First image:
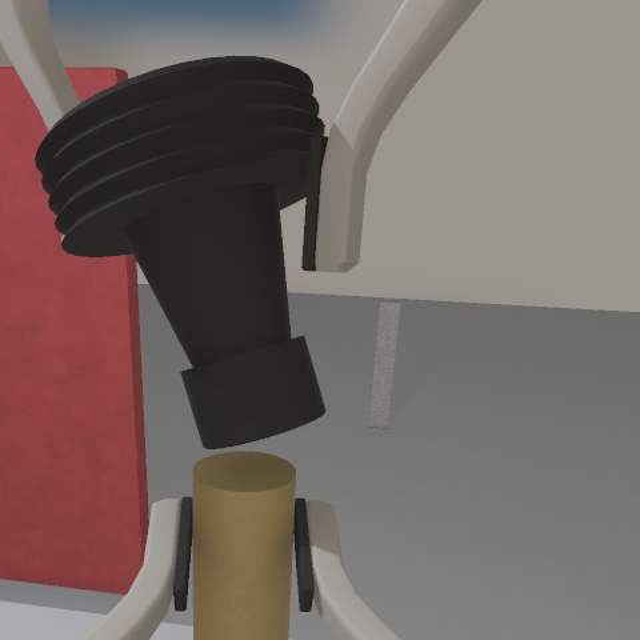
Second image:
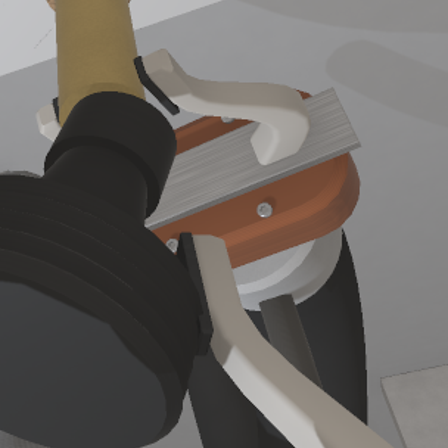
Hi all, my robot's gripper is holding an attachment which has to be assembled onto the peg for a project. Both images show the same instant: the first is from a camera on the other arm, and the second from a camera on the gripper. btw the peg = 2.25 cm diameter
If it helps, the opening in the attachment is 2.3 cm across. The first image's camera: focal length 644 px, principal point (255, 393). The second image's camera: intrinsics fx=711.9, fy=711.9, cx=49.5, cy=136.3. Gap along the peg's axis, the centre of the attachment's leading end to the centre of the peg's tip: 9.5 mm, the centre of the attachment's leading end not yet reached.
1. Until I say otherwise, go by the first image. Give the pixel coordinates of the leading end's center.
(264, 428)
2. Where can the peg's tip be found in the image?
(244, 470)
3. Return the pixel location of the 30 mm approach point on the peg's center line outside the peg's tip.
(247, 333)
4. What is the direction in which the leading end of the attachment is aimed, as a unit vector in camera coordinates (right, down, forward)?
[0.28, 0.96, 0.08]
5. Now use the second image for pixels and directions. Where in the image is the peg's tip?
(103, 117)
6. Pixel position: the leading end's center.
(121, 136)
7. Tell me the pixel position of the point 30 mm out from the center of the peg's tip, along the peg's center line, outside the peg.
(112, 205)
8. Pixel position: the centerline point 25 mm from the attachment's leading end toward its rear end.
(88, 208)
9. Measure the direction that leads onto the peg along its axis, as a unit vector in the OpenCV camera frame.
[-0.01, -0.67, 0.74]
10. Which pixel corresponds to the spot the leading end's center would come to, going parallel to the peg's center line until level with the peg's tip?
(117, 111)
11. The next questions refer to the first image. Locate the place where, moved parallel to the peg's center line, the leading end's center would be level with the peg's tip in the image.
(263, 470)
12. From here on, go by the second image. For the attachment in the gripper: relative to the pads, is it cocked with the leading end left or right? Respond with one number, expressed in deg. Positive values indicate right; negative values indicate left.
21
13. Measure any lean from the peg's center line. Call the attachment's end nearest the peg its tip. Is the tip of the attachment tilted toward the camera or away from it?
away
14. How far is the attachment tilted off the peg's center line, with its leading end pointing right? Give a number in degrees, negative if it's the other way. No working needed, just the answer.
21
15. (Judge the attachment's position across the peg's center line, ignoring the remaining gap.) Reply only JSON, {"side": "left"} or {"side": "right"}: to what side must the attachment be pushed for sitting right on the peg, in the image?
{"side": "left"}
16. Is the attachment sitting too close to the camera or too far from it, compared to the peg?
Too close
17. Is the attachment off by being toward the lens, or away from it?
Toward the lens, 1.5 mm.
